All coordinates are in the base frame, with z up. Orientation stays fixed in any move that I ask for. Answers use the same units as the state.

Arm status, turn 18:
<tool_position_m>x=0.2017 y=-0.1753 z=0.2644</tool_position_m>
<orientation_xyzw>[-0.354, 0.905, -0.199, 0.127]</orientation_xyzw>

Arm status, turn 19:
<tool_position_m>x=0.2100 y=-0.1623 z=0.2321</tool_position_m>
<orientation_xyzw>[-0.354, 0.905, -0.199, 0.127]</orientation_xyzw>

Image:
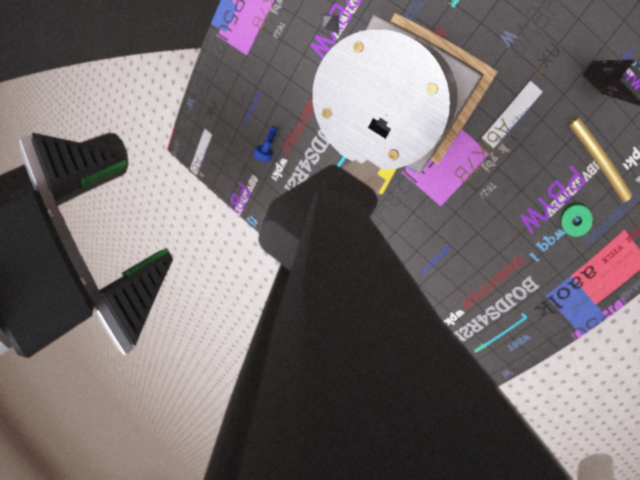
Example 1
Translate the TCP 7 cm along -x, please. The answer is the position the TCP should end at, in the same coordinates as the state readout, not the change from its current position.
x=0.1400 y=-0.1623 z=0.2321
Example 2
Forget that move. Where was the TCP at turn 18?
x=0.2017 y=-0.1753 z=0.2644
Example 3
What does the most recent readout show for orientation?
[-0.354, 0.905, -0.199, 0.127]
